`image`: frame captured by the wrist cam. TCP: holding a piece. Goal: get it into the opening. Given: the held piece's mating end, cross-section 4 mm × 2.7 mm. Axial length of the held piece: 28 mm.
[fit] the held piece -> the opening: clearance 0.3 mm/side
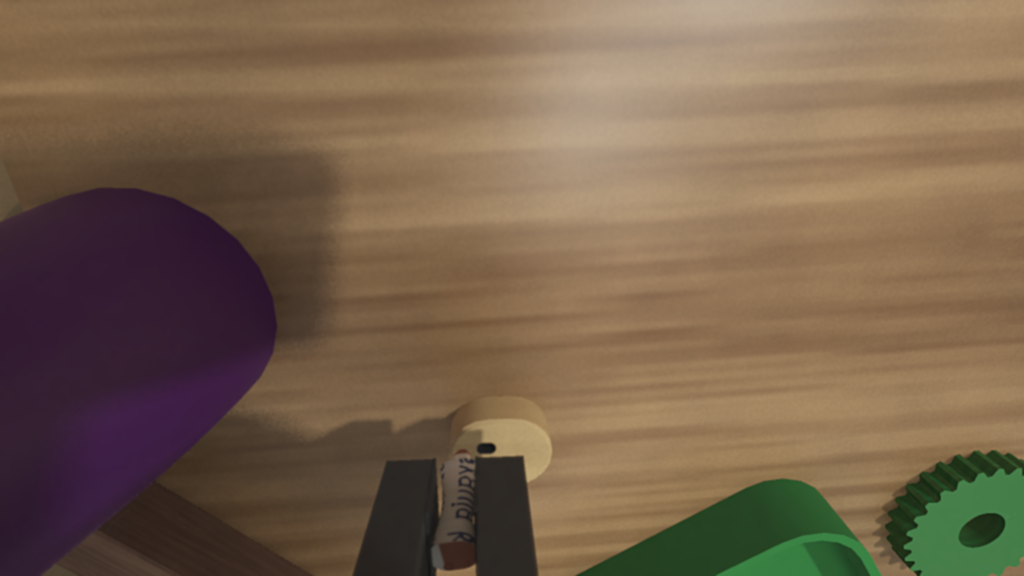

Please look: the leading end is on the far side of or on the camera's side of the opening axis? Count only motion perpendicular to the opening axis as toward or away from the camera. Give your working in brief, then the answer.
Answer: Leading end at (462, 451), opening at (486, 448)
Gap along the axis ≈ 4.2 mm
Pushed straight in, it lands at (463, 439)
Its miss has a component of 8.6 px towards the camera
Scale that way ≈ 3.39 px/mm
Offset = 8.6 / 3.39 = 2.5 mm
=> Camera's side
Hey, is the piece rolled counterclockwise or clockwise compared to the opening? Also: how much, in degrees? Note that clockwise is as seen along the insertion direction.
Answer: Counterclockwise, 8°
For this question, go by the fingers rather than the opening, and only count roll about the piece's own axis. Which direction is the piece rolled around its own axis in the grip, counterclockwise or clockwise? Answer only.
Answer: Counterclockwise
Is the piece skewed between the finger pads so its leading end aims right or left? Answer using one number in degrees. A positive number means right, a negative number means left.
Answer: 1
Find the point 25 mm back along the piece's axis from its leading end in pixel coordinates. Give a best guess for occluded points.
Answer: (454, 543)
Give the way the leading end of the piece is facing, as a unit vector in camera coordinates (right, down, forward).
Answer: [-0.03, -0.40, 0.92]
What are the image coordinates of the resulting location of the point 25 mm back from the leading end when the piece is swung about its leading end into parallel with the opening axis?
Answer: (457, 540)
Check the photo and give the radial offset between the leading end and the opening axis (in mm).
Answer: 6.2 mm
